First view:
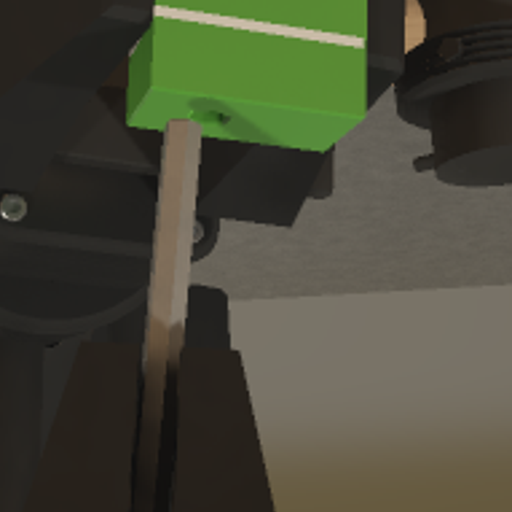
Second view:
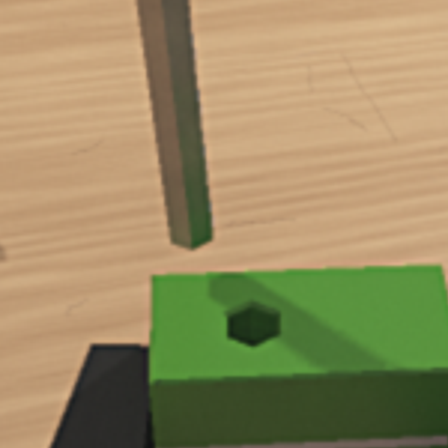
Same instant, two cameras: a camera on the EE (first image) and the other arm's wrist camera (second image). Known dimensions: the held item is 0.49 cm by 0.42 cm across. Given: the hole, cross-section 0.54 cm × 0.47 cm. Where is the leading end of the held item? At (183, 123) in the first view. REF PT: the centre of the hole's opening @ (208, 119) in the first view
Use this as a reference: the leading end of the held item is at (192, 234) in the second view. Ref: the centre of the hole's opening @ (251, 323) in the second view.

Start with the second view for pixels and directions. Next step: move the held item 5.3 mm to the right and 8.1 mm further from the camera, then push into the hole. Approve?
Not yet. That move goes the wrong way. Swing the held item's rear end 2° to the right, pivoting on its tip. Shift the held item 5.3 mm to the right and 8.1 mm nearer to the camera. Then guide it straight in.
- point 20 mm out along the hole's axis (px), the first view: (202, 266)
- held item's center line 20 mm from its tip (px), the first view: (169, 281)
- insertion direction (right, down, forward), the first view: [0.04, -0.97, 0.24]
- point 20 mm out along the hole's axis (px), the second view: (248, 163)
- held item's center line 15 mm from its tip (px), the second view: (177, 115)
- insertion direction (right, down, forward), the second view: [-0.02, 0.72, 0.70]
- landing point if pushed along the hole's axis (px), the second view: (194, 265)
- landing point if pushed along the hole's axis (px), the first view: (184, 91)
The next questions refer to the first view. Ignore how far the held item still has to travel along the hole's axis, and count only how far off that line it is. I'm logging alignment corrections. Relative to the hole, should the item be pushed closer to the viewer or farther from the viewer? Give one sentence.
It should be pushed farther from the viewer.
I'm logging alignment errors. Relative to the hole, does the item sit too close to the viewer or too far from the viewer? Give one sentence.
It sits too close to the viewer.
